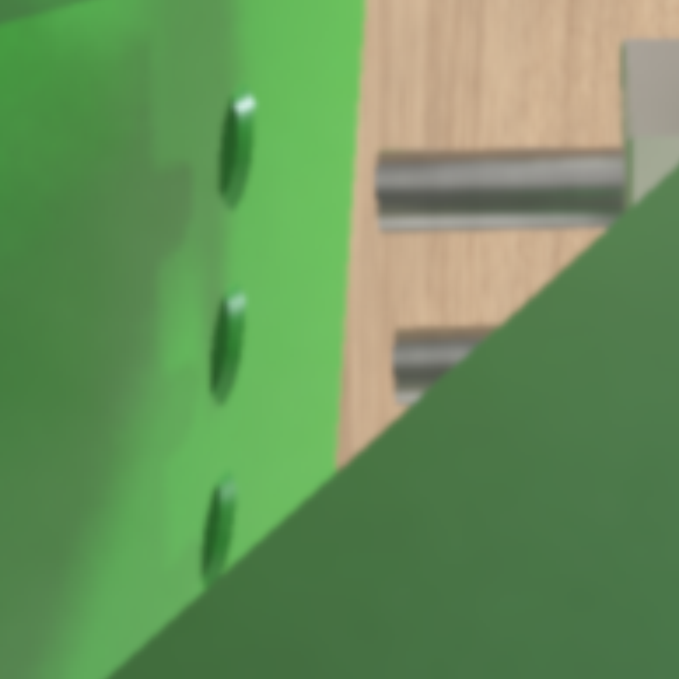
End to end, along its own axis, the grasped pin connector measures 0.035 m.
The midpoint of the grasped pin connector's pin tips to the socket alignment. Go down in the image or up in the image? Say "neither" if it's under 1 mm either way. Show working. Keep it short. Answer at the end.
Leading end at [397, 366], socket at [227, 344]
Gap along the axis ≈ 9.9 mm
Pushed straight in, it lands at [227, 350]
Its miss has a component of 5.6 px down in the image
Scale that way ≈ 16.91 px/mm
Offset = 5.6 / 16.91 = 0.3 mm
Answer: neither

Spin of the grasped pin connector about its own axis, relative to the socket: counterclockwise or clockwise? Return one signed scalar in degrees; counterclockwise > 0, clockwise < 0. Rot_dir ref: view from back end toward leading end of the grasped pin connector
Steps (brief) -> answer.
Across its leading end, its midline runs from [377, 158] to [414, 546]
Matched to the socket, that would run from [384, 135] to [408, 582]
So it's rolled about 16° counterclockwise
Answer: 16

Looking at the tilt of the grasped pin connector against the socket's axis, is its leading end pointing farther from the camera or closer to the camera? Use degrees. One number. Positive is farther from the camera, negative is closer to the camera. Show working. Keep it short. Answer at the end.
If it were straight, the grasped pin connector would be seen about 82° from end-on
It's seen about 83° from end-on
Its back end leans 83 - 82 = 1° farther from the camera, so its leading end points closer to the camera
Answer: -1

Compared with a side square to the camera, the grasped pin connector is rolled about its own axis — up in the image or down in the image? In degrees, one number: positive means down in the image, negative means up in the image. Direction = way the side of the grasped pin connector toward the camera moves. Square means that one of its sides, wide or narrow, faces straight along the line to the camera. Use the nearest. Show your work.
Across its leading end, its midline runs from [377, 158] to [414, 546]
Square to the camera, that would run from [393, 133] to [400, 605]
So it's rolled about 35° down in the image
Answer: 35

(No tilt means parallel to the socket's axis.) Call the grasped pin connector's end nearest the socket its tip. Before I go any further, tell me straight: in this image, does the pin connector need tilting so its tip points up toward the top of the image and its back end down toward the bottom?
Yes
